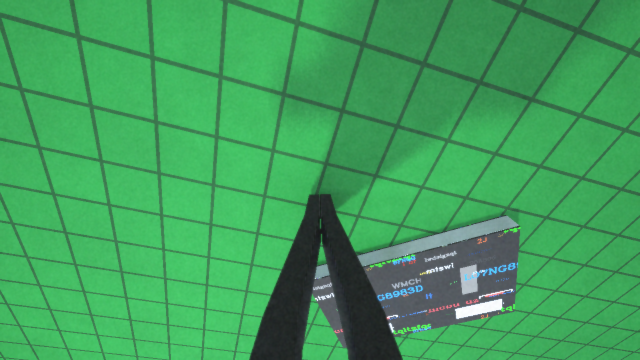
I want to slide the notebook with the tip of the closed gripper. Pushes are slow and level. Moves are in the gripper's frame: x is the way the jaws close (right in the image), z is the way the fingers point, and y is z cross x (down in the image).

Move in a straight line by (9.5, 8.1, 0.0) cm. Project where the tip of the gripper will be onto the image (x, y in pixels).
(438, 286)

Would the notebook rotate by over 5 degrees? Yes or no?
Yes
